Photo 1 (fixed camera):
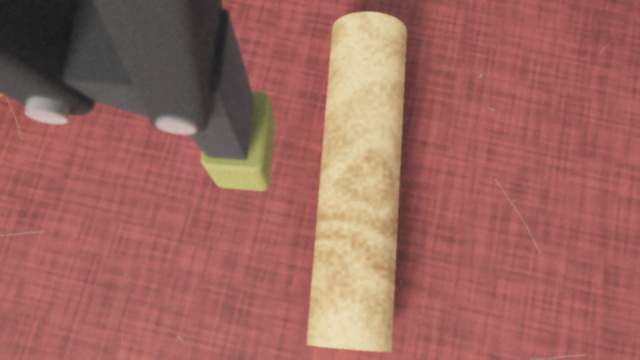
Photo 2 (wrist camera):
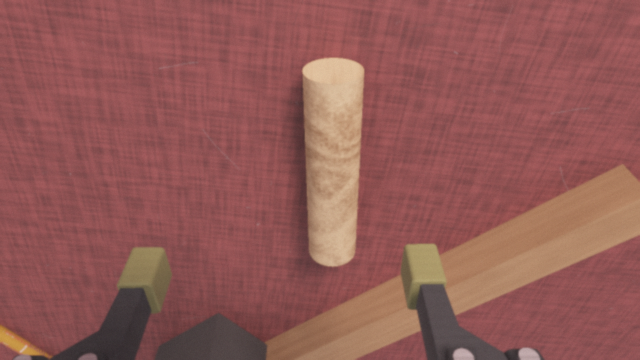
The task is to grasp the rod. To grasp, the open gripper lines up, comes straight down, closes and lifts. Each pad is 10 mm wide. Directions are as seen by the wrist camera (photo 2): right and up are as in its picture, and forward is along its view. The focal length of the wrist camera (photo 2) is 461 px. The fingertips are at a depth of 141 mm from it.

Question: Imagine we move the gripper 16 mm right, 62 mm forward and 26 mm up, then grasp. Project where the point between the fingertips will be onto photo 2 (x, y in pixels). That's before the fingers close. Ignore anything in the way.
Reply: [333, 177]

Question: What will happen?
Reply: It's held firmly, and lifts cleanly.

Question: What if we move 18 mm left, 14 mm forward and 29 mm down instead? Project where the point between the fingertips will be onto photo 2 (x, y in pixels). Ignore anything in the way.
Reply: [235, 338]

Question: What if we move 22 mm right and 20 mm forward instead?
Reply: [352, 250]

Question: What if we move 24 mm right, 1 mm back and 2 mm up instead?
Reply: [364, 254]

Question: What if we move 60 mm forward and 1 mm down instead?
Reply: [295, 238]
